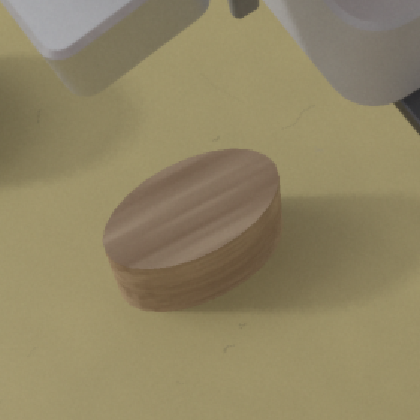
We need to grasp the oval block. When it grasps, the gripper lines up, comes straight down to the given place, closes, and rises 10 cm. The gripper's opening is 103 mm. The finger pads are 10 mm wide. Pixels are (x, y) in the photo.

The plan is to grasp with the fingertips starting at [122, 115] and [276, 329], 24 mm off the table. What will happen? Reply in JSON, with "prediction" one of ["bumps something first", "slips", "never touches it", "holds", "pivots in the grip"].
{"prediction": "holds"}
